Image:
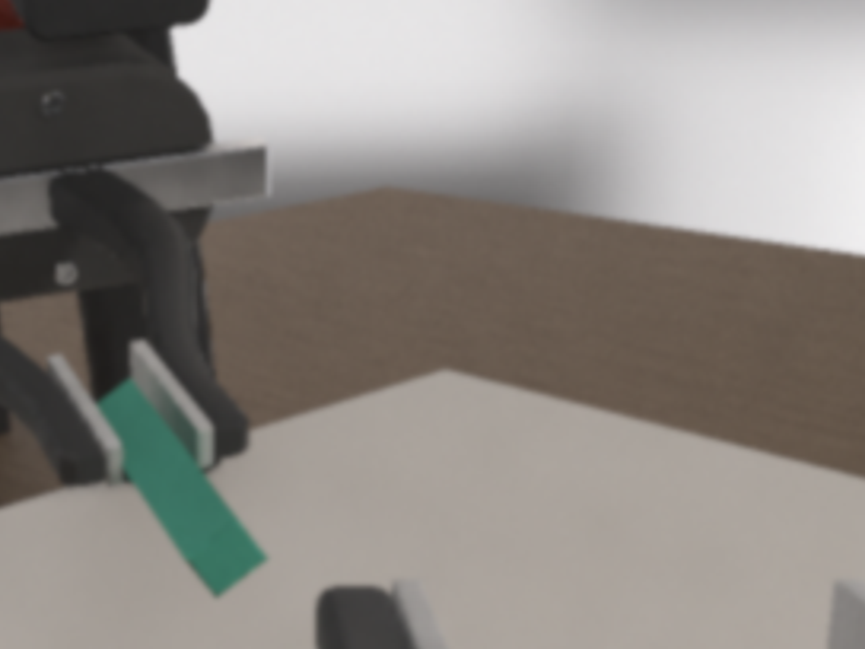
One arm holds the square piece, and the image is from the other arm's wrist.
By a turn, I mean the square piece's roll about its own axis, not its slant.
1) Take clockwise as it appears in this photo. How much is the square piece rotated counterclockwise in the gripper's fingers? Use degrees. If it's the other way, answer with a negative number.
31
